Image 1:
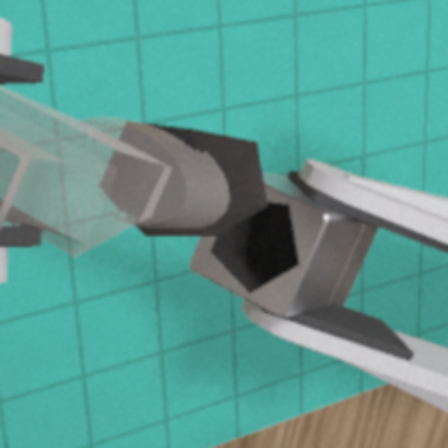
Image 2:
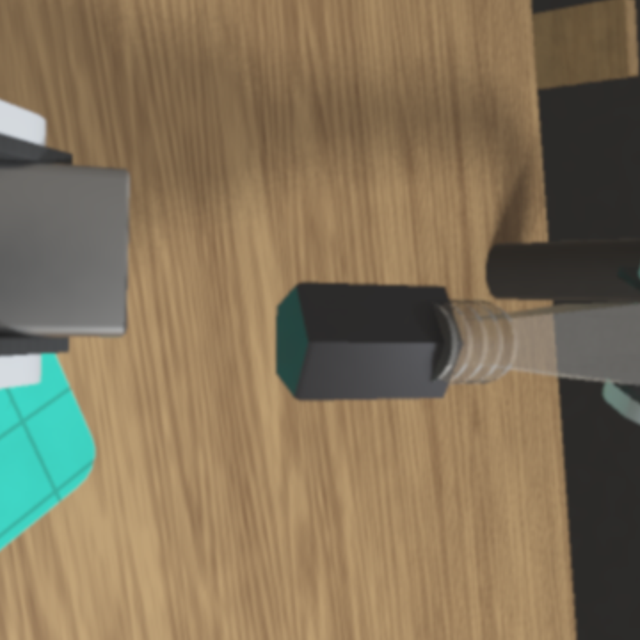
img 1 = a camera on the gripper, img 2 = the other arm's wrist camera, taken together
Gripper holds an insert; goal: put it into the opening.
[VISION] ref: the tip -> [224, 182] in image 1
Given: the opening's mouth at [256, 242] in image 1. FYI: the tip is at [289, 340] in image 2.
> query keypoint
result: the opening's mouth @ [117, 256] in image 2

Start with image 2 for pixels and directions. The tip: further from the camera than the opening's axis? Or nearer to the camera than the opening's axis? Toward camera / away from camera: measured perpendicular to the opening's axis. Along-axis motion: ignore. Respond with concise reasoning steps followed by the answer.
Image 2: tip at [289, 340], opening at [117, 256]
Image 1: tip at [224, 182], opening at [256, 242]
Let g be the gap along the axis, d the offset away from image 2's camera, and s the offset downward in image 2
s ≈ 10.8 mm
In image 2 it looks 23.5 mm out along the axis: 0.99 g - 0.12 d + 0.01 s = 23.5
In image 1 it looks 4.8 mm out along the axis: 0.41 g + 0.83 d - 0.39 s = 4.8
Solving: g = 23.5 mm, d = -0.8 mm
Answer: nearer
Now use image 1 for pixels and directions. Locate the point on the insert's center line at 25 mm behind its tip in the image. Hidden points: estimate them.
[144, 173]
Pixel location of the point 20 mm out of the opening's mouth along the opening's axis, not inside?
[205, 242]
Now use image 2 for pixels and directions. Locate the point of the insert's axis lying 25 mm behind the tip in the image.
[449, 341]
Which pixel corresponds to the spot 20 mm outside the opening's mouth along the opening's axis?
[264, 262]
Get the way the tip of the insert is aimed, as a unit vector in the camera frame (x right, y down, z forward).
[-0.93, -0.02, -0.37]
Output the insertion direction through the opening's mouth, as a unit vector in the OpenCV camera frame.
[-0.93, -0.02, -0.37]
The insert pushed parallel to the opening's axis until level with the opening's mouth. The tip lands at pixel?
[116, 340]
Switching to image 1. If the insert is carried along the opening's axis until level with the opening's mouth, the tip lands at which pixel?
[282, 188]
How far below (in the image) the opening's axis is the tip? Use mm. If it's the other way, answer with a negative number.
-9.8
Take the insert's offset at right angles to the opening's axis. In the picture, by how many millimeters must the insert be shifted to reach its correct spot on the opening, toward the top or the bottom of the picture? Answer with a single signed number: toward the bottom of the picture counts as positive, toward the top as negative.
+9.8 mm
